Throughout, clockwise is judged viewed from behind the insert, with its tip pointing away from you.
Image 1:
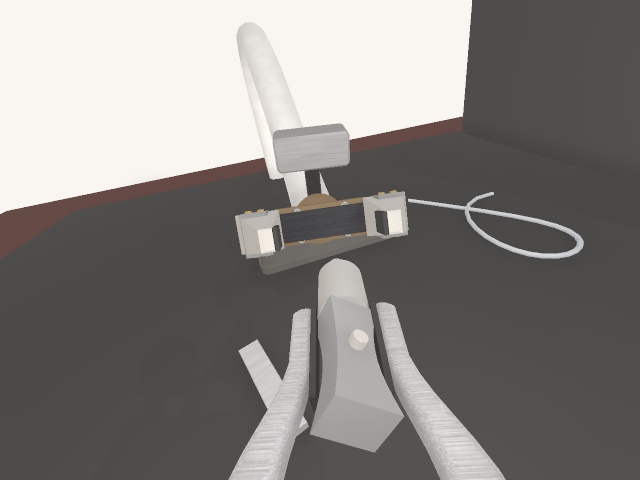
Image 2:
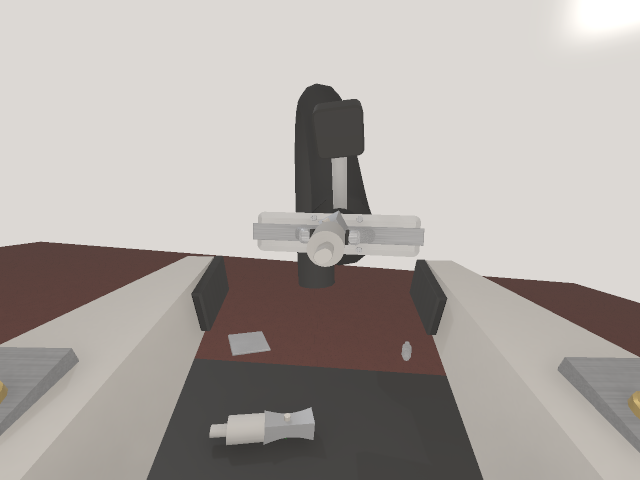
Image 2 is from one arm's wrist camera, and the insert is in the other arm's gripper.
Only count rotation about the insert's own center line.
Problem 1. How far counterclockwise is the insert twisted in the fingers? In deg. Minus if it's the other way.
-29
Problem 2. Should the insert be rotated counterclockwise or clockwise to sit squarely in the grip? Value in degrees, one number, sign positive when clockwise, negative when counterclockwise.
-29
